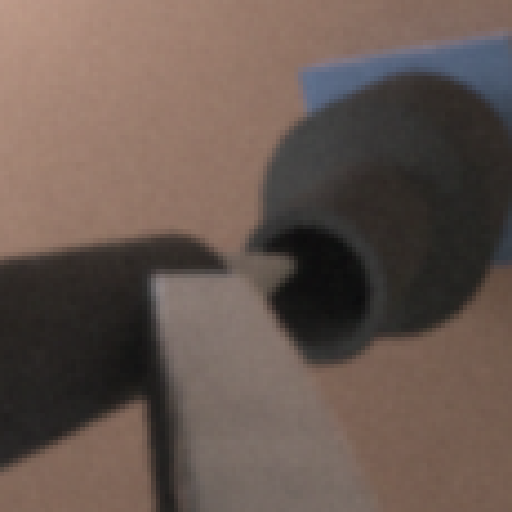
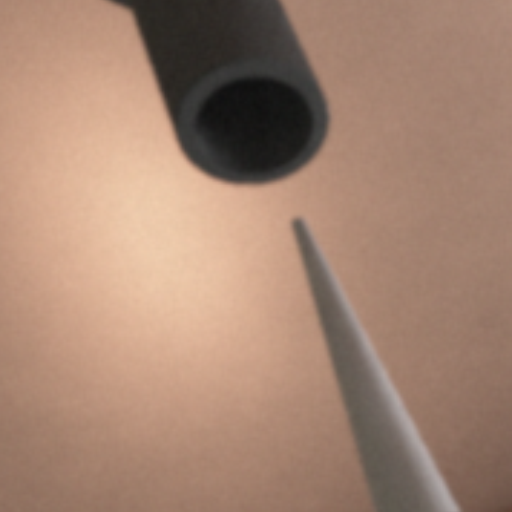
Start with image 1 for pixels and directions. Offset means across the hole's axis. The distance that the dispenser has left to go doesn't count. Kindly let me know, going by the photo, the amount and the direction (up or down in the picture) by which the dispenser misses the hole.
Up, 5 mm
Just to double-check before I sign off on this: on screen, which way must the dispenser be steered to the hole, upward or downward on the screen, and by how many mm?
Downward, 5 mm
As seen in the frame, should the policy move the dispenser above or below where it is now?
Below
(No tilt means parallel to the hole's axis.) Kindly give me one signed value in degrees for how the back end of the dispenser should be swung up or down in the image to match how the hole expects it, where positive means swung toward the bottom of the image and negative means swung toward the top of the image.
+7°
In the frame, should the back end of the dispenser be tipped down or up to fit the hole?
down
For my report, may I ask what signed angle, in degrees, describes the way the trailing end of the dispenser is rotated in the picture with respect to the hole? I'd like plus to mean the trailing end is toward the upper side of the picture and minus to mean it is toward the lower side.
+7°
